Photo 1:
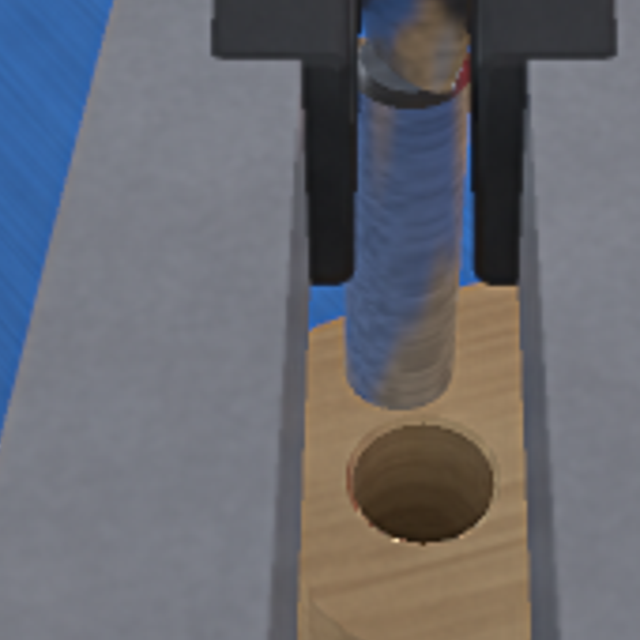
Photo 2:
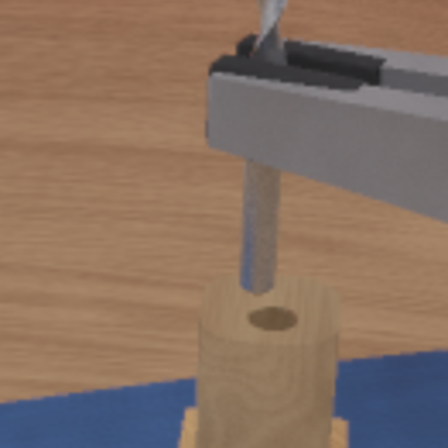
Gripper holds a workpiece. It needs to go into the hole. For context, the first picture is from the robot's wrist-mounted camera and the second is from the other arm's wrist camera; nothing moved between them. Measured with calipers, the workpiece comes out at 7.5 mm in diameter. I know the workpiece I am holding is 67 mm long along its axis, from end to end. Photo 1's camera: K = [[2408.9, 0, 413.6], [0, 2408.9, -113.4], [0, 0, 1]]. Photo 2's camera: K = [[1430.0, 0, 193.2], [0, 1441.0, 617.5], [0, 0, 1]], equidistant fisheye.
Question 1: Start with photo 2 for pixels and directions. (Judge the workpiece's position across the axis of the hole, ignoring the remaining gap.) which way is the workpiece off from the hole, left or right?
left

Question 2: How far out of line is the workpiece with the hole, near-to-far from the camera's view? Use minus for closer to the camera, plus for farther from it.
-0.7 mm

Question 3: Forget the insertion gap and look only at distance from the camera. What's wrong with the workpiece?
Too close to the camera.

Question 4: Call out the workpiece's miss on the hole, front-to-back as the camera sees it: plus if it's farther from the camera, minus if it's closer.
-0.7 mm
